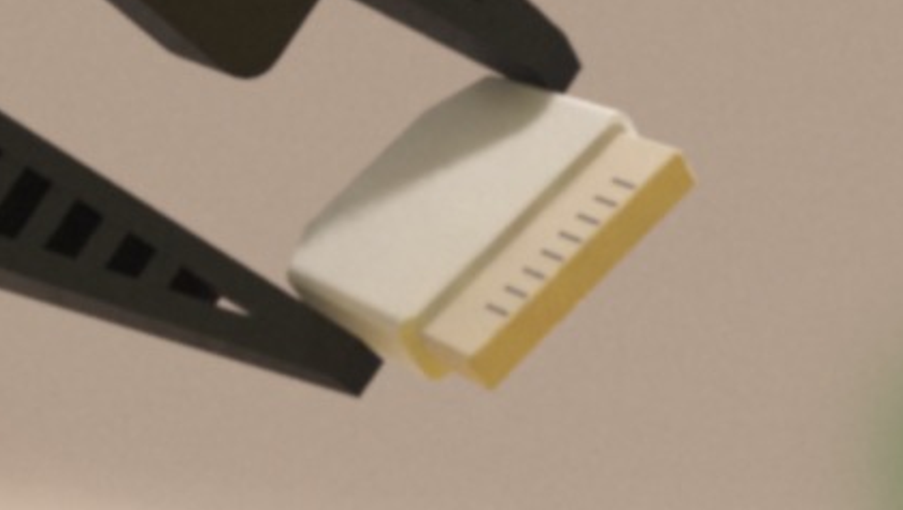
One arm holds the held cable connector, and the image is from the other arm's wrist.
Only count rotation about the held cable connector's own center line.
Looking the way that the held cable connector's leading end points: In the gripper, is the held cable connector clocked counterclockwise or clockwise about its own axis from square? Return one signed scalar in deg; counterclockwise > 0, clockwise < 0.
+14
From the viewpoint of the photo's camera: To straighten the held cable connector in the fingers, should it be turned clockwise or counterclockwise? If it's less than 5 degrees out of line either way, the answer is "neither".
Counterclockwise
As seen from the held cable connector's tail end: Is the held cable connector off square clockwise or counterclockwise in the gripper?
Counterclockwise
